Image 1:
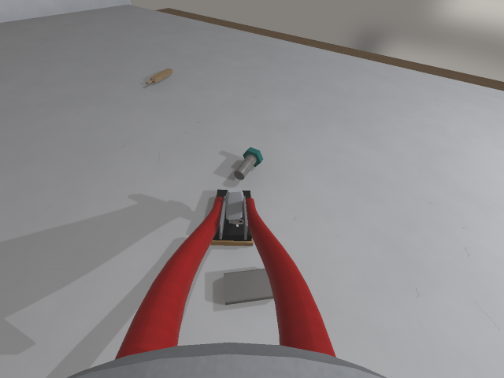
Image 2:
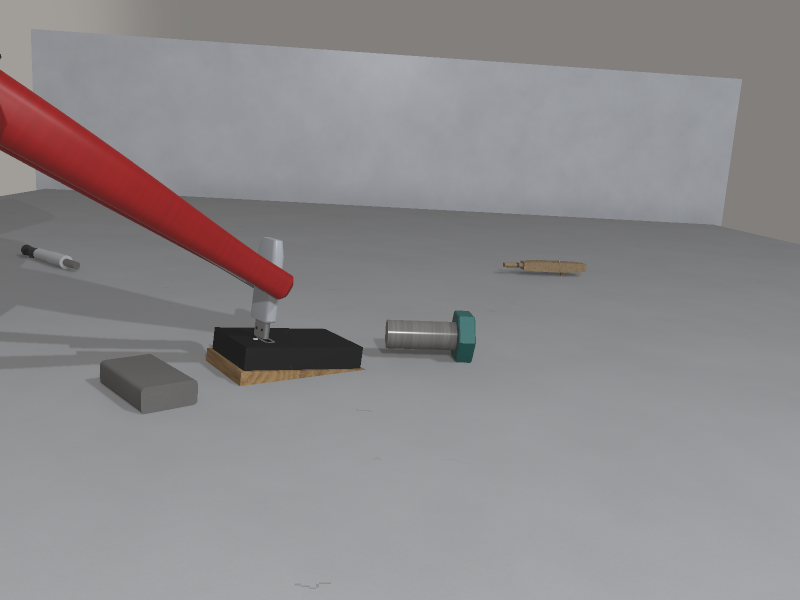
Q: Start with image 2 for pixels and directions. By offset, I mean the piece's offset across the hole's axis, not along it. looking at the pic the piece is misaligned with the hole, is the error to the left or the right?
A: to the left

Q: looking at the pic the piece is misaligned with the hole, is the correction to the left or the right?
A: to the right

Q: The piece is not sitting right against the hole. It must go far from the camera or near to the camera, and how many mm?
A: Near to the camera, by 3 mm.
